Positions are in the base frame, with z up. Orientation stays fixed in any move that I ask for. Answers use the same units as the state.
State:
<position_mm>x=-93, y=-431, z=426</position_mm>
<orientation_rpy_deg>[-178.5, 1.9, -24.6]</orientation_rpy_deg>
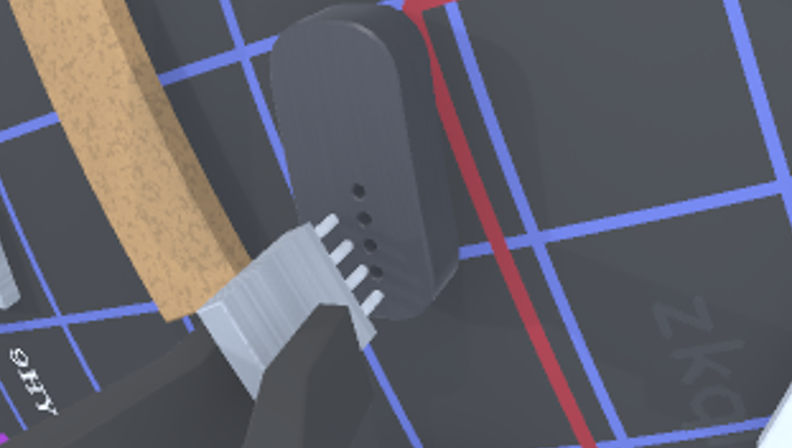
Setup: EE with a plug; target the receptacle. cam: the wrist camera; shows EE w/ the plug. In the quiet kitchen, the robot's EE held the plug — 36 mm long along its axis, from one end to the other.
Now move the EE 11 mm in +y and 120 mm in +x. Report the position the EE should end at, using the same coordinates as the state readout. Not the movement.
x=27, y=-420, z=426
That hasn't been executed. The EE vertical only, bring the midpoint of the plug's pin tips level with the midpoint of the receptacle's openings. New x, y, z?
x=-93, y=-431, z=425
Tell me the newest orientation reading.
[-178.5, 1.9, -24.6]
